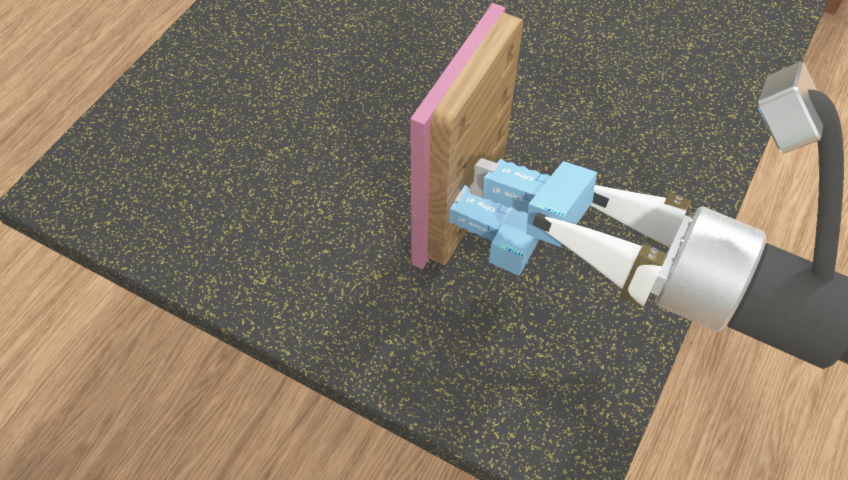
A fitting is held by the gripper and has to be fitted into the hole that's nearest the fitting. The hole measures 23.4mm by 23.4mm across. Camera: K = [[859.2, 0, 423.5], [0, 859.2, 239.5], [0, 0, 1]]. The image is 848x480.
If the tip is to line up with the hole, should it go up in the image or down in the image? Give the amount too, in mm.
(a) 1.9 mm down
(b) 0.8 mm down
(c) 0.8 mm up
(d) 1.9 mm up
a

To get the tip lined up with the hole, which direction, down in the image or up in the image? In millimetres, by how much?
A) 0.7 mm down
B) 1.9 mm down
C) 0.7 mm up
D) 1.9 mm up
B

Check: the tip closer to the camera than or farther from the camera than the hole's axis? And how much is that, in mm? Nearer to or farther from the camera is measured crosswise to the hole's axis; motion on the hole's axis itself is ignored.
Can't tell exactly from this view: somewhere between 11.0 mm closer and 2.0 mm farther. I'd look again from closer, or from another side.

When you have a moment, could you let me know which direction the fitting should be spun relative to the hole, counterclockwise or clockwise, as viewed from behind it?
Counterclockwise

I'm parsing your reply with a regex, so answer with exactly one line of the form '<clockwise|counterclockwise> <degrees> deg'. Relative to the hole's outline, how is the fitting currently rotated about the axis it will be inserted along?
clockwise 13 deg

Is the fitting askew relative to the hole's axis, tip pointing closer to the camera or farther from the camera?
farther

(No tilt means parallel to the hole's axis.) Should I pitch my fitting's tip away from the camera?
No.

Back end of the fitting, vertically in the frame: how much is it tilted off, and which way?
4°, up

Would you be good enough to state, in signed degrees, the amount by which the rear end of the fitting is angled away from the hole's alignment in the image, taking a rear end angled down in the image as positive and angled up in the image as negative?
-4°

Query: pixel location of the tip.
(477, 173)

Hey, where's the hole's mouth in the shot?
(459, 168)

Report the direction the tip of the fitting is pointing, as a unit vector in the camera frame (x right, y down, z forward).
[-0.85, -0.34, 0.40]

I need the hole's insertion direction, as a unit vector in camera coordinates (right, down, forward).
[-0.88, -0.41, 0.25]

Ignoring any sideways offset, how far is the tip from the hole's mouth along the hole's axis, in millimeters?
14.2 mm

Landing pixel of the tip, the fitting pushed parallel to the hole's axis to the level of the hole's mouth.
(460, 166)

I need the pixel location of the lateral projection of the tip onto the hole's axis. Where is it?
(476, 175)
